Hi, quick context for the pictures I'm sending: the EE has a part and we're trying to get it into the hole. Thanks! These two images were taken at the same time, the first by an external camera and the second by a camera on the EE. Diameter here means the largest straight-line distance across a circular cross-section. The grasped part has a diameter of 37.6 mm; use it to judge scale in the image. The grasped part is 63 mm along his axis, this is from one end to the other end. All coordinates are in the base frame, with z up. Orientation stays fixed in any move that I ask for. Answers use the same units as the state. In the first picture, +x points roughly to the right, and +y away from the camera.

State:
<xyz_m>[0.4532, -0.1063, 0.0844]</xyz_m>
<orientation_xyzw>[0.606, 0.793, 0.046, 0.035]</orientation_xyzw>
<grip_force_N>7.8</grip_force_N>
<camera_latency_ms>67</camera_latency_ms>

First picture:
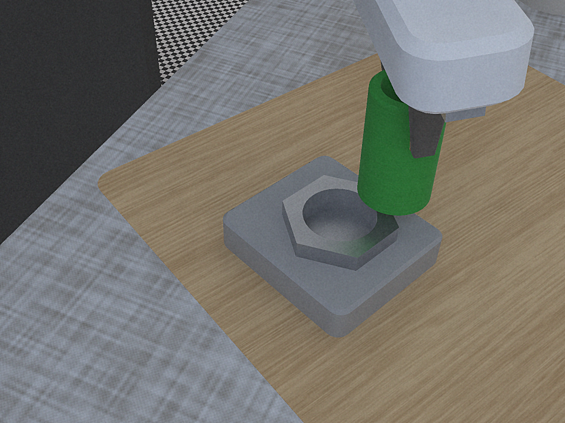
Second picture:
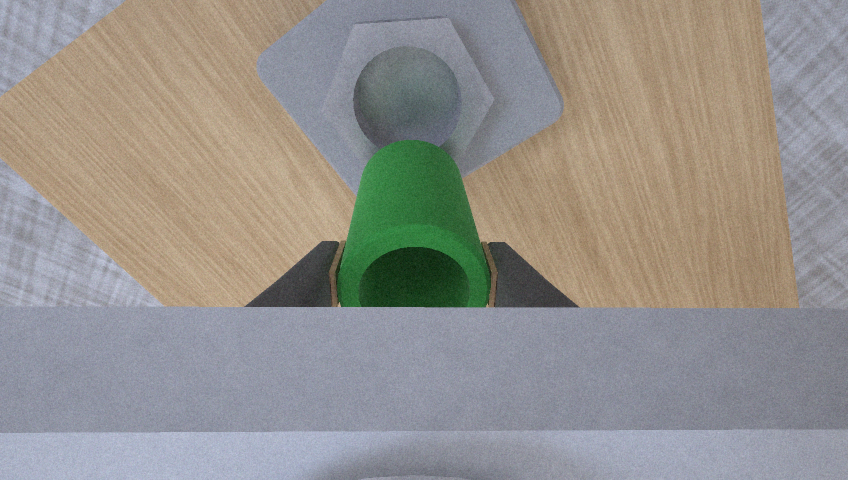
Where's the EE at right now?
[0.4532, -0.1063, 0.0844]
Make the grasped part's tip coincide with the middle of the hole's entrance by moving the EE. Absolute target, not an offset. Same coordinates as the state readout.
[0.4269, -0.1151, 0.0723]
